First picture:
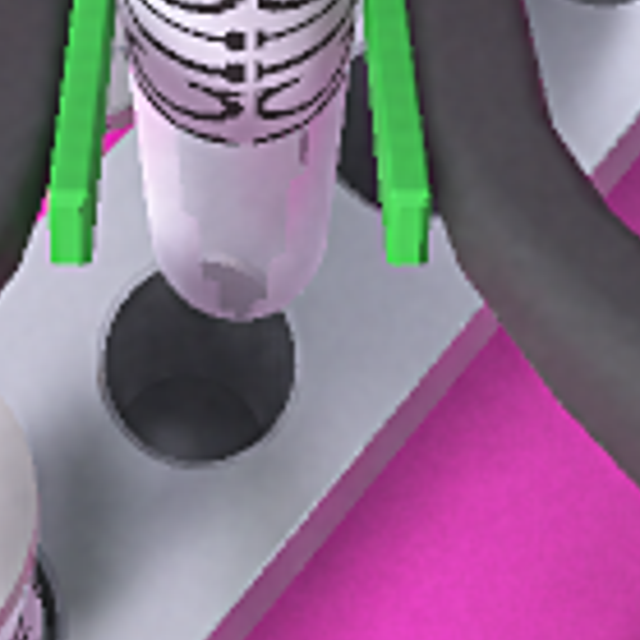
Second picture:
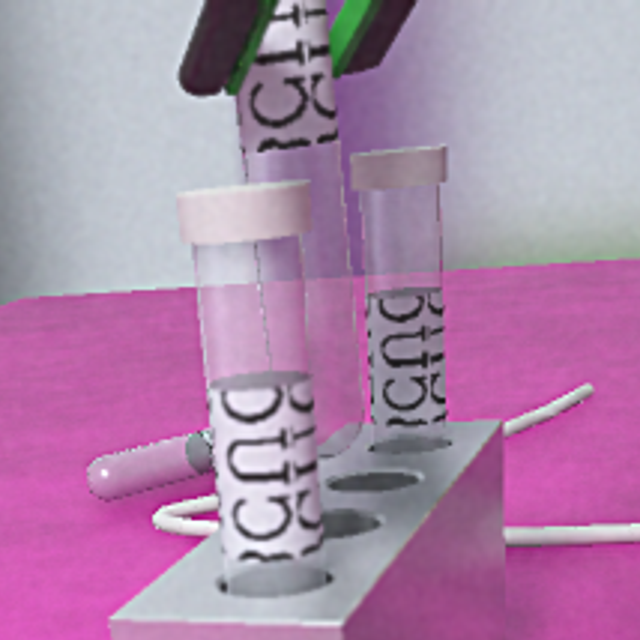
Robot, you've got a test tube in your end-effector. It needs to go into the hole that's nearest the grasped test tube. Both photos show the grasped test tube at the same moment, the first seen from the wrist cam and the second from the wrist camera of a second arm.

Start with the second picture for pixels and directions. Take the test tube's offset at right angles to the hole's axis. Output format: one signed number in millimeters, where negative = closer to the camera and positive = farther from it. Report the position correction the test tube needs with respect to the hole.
-7.2
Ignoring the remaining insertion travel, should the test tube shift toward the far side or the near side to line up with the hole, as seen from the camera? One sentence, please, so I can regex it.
It should shift toward the near side.
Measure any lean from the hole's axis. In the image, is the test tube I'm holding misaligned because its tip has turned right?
Yes
